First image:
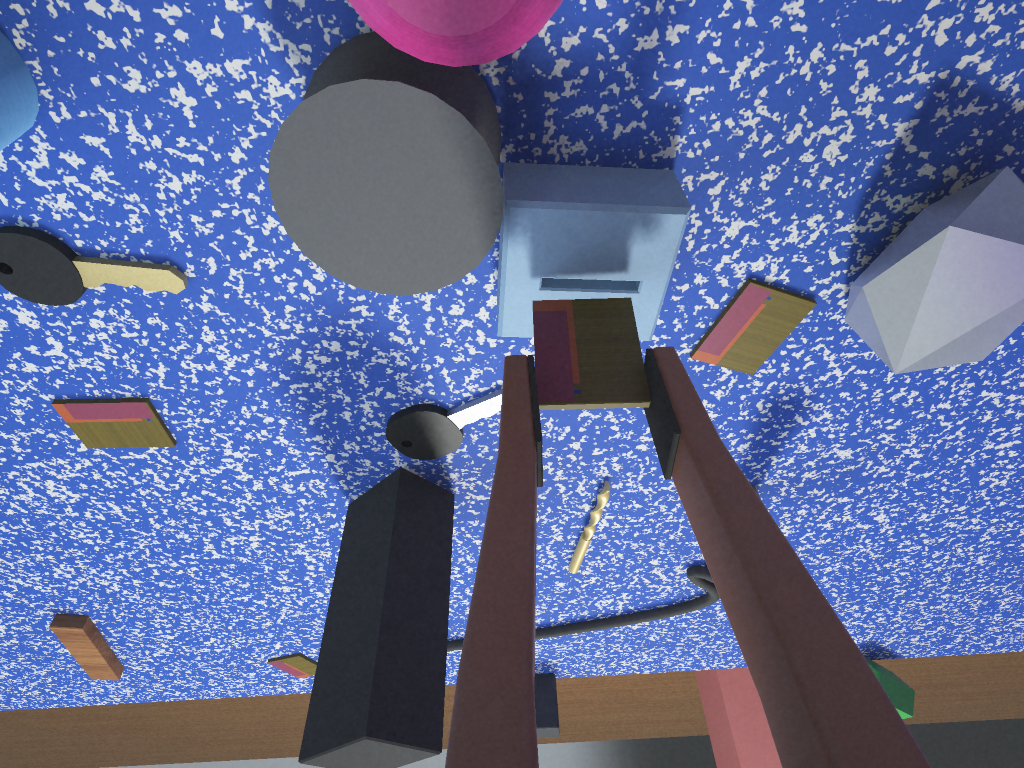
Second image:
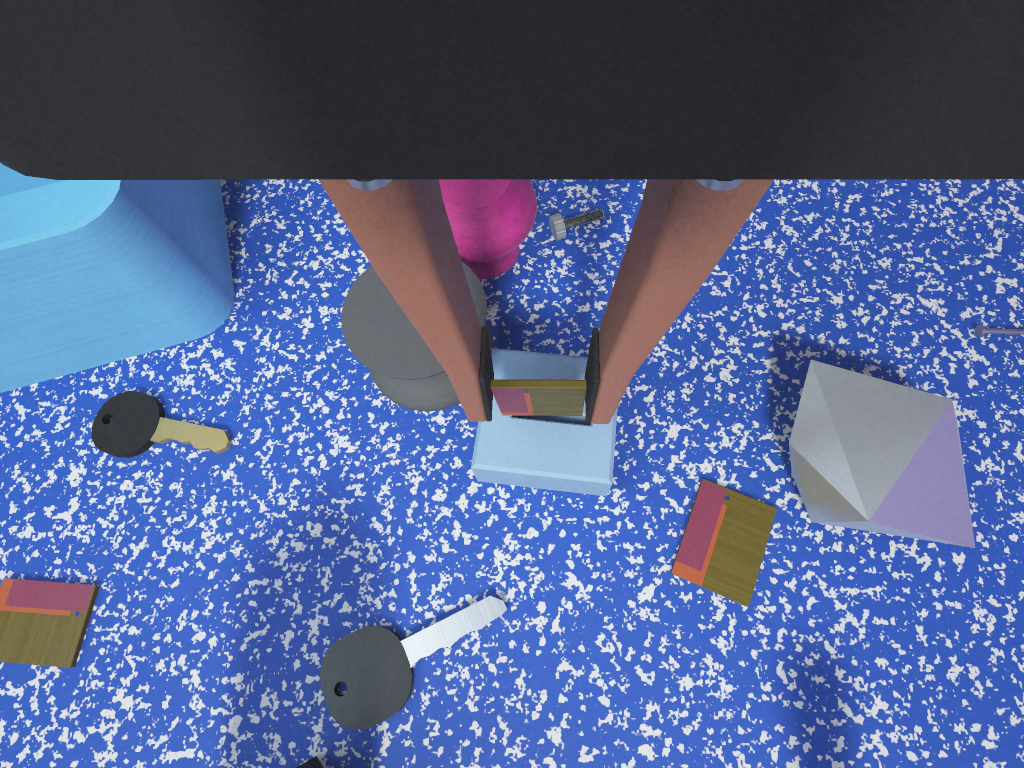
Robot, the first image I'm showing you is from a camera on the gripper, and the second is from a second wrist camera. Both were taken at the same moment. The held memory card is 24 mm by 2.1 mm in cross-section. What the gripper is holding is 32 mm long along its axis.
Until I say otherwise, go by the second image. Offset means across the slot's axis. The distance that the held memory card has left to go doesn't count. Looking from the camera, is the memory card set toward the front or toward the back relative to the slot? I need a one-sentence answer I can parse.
It is set toward the front.

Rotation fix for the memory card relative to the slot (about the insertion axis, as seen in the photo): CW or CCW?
CW

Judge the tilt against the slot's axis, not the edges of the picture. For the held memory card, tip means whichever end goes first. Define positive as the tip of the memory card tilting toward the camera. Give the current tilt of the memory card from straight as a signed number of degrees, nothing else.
-6

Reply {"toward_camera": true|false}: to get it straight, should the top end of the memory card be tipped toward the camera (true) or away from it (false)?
{"toward_camera": false}

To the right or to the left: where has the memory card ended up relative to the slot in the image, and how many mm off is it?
To the left, 2.9 mm
